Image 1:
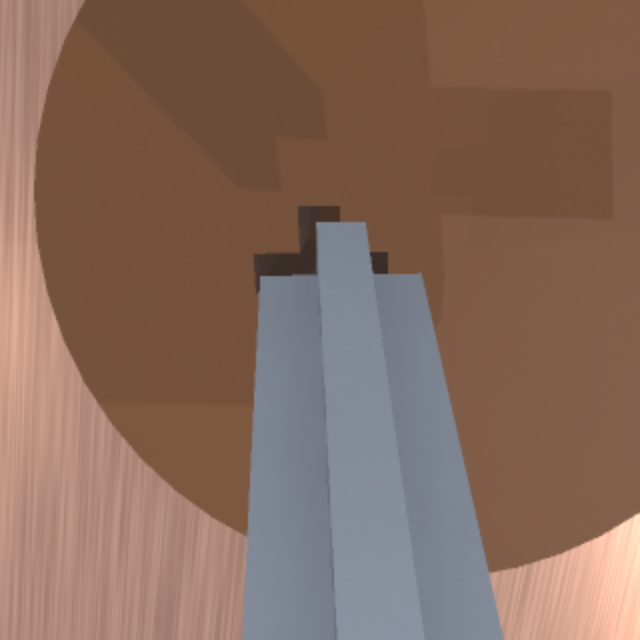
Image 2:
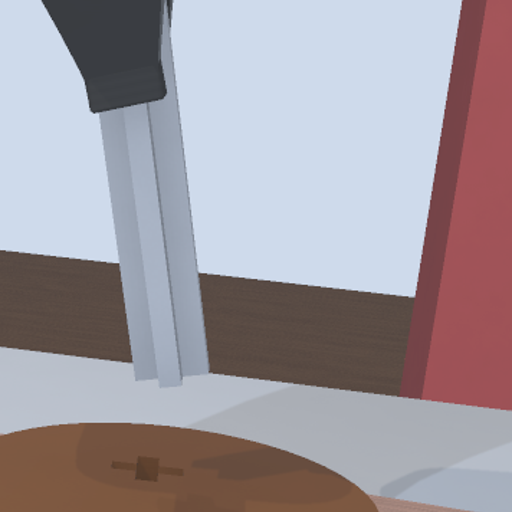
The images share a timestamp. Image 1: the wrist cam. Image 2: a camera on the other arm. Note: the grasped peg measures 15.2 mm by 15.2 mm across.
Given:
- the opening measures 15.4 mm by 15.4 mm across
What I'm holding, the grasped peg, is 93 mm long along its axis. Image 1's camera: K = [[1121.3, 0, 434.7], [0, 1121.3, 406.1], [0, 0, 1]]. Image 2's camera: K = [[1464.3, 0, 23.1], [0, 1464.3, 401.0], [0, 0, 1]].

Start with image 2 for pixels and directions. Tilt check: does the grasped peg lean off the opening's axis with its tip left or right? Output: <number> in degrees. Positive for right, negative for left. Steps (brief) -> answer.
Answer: Tip at (172, 373)
50 mm back along its center line: (142, 136)
If it were straight, that would be at (199, 131)
The difference has a component of 55.7 px left
At about 5.09 px/mm, that's 55.7 / 5.09 = 10.9 mm
Its back end leans asin(10.9 / 50) = 13° that way, so its tip points right
Answer: 13
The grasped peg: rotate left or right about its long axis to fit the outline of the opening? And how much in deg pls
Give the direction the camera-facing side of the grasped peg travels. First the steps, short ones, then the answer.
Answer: Across its tip, its midline runs from (136, 377) to (208, 370)
Matched to the opening, that would run from (136, 377) to (208, 369)
So it's rolled about 2° left
Answer: Right, 2 deg
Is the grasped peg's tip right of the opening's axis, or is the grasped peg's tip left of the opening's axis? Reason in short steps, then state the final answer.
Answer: Tip at (172, 373), opening at (147, 468)
Gap along the axis ≈ 22.8 mm
Pushed straight in, it lands at (161, 476)
Its miss has a component of 14.4 px right
Scale that way ≈ 4.69 px/mm
Offset = 14.4 / 4.69 = 3.1 mm
Answer: Right
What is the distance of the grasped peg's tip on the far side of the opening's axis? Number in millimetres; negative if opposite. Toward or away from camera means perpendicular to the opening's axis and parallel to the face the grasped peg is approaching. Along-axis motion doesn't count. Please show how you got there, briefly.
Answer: Image 2: tip at (172, 373), opening at (147, 468)
Image 1: tip at (341, 296), opening at (321, 273)
Let g be the gap along the axis, d the offset away from image 2's camera, and s the offset to the right in image 2
s ≈ 3.1 mm
In image 2 it looks 20.2 mm out along the axis: 0.94 g + 0.33 d = 20.2
In image 1 it looks 2.5 mm across the axis (right is positive): -0.93 d - 0.37 s = 2.5
Solving: g = 22.9 mm, d = -3.9 mm
Answer: -3.9
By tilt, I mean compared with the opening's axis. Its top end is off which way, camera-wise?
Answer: Toward the camera.
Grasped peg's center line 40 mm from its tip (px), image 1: (365, 572)
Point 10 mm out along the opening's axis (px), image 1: (313, 294)
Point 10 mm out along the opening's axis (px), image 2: (152, 424)
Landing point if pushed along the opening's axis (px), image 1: (354, 246)
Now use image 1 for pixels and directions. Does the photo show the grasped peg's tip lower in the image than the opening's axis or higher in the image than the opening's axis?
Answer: Higher
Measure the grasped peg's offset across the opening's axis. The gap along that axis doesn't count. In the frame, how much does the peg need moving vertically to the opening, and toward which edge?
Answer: 3.1 mm, toward the bottom edge
